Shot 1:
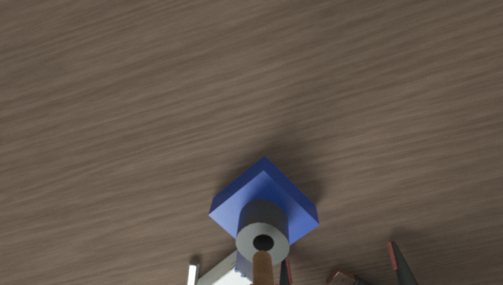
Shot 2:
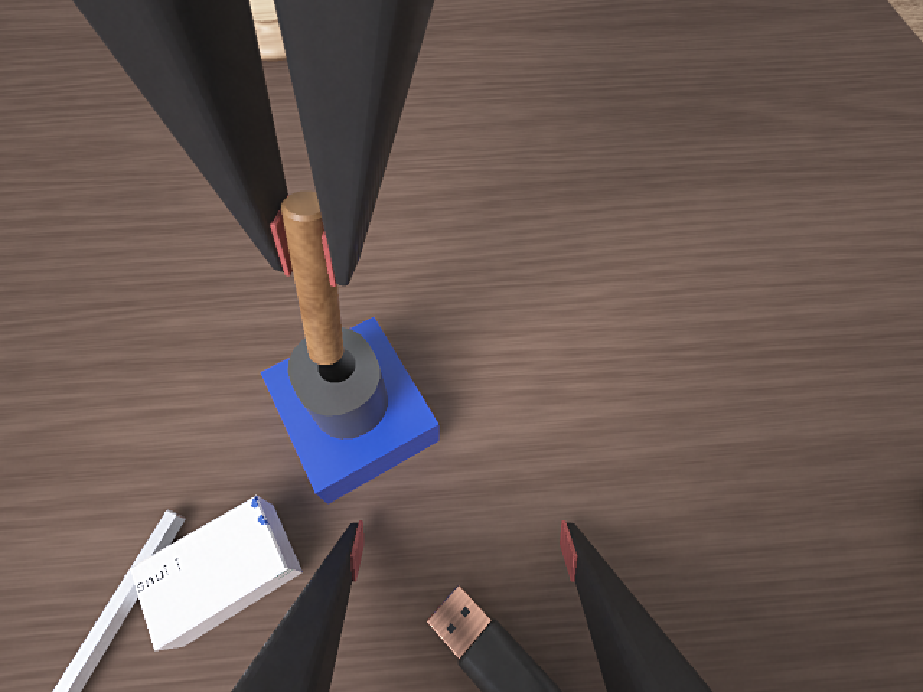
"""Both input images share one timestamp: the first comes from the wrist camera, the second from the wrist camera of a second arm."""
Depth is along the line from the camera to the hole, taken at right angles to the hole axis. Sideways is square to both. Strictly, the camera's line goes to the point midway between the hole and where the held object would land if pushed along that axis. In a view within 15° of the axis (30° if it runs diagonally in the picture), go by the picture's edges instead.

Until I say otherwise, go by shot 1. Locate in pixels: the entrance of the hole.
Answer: (263, 243)

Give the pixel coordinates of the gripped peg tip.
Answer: (261, 258)

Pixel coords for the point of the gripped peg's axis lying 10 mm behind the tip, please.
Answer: (262, 270)

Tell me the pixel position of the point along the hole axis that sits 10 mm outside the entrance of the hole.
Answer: (262, 257)

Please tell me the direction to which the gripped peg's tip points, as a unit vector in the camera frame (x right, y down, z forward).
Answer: [0.00, -0.22, 0.98]

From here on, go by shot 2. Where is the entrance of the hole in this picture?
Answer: (336, 365)

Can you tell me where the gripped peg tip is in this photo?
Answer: (326, 352)

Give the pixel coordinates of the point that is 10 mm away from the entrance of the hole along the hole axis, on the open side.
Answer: (328, 348)

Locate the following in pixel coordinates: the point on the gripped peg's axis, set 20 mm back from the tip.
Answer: (318, 296)

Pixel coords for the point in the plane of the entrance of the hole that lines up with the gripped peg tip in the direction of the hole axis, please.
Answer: (333, 368)

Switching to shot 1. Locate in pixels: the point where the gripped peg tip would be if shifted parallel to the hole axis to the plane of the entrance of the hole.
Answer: (262, 244)

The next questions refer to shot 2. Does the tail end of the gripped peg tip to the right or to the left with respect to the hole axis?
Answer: Right

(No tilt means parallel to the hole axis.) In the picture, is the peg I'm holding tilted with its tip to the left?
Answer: Yes

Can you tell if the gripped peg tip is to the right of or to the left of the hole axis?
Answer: Left

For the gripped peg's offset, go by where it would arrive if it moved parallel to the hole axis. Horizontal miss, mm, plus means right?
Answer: -1.0 mm

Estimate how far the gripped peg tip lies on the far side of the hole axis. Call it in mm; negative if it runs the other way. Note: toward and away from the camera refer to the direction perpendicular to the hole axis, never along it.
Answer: -0.5

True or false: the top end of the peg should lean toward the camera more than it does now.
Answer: True

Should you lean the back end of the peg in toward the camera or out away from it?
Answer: toward

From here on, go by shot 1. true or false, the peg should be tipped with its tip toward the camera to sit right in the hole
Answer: true

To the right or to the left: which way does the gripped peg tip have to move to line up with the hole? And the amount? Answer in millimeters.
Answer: 0.4 mm right
